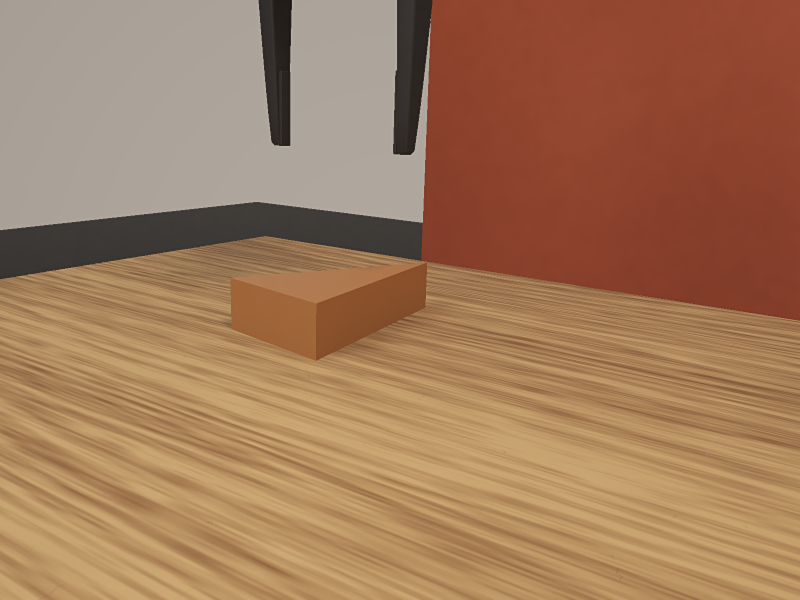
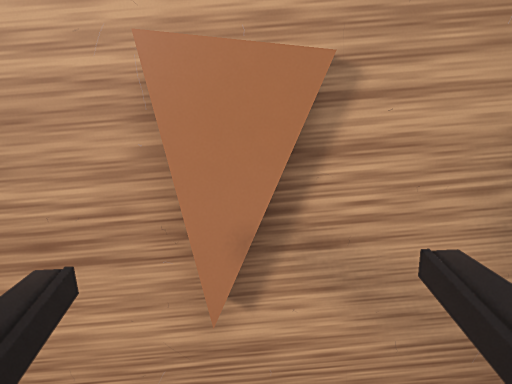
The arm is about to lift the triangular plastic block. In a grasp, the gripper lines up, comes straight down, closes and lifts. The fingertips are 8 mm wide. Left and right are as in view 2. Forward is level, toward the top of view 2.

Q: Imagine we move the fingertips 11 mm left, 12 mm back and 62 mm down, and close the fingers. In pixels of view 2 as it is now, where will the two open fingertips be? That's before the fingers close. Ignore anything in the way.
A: [111, 225] and [323, 215]

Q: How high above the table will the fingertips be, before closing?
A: 41 mm

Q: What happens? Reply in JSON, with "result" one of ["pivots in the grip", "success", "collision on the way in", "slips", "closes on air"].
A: {"result": "closes on air"}

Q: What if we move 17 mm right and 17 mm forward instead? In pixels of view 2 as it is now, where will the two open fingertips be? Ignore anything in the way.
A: [140, 214] and [496, 197]

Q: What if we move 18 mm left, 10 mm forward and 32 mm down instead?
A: [52, 199] and [323, 186]

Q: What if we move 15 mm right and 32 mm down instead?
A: [161, 227] and [423, 215]

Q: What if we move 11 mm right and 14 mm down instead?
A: [137, 252] and [437, 238]

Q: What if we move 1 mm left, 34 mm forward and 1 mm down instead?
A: [53, 140] and [430, 124]

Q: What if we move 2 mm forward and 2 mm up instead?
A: [72, 276] and [423, 258]

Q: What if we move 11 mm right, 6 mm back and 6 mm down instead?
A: [133, 286] and [447, 270]
